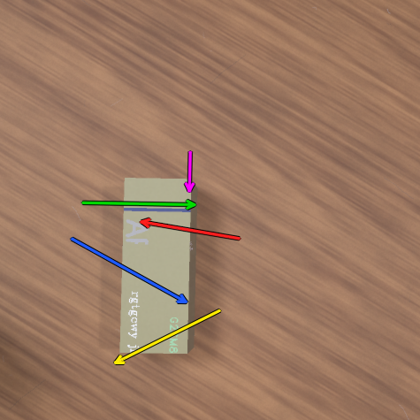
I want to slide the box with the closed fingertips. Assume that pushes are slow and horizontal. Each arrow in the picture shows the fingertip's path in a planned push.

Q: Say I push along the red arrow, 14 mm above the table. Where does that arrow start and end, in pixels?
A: From (239, 238) to (141, 221)

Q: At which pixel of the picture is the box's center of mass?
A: (160, 266)

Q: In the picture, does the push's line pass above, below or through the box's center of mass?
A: Above it

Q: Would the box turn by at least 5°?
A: Yes.
